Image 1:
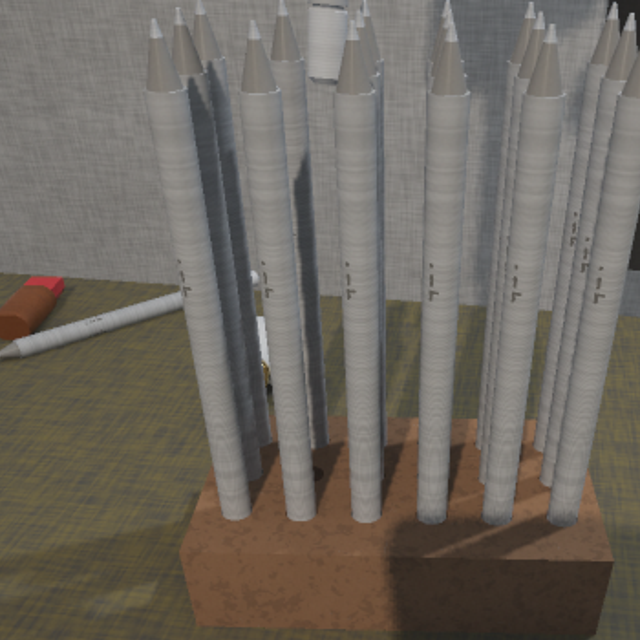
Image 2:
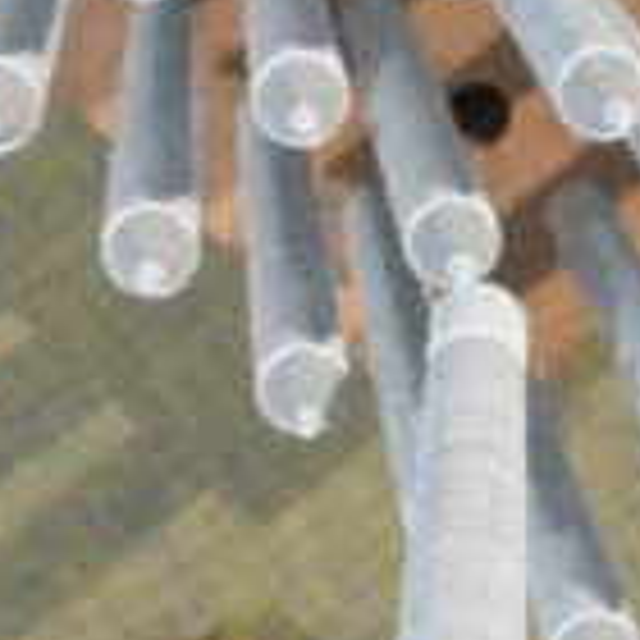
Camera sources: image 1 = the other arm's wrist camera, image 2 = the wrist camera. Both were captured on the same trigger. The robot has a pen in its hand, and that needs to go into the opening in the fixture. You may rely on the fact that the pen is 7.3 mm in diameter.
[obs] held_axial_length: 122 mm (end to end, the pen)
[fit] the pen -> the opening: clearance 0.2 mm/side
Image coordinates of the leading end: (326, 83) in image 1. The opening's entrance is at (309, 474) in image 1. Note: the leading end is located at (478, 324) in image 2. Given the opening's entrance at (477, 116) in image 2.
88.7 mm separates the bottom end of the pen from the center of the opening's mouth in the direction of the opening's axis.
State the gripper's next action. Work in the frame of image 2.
Tilt the pen's tail end 6.9° to the right, pivoting on its leading end. Move the pen 9 mm to the right and 4 mm toward the bottom of the picture. Then push it straight in.
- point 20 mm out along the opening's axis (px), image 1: (303, 407)
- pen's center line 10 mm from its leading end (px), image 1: (327, 19)
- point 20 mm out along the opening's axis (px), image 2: (497, 160)
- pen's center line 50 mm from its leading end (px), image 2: (463, 599)
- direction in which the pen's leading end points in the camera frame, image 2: [0.04, -0.26, 0.96]
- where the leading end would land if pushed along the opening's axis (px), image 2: (393, 81)
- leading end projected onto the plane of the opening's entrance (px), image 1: (345, 467)
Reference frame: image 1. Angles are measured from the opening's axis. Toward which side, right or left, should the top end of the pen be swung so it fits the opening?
left
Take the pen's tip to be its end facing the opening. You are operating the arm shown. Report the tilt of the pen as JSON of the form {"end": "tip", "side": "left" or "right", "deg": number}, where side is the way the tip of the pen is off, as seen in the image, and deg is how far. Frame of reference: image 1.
{"end": "tip", "side": "left", "deg": 4.5}
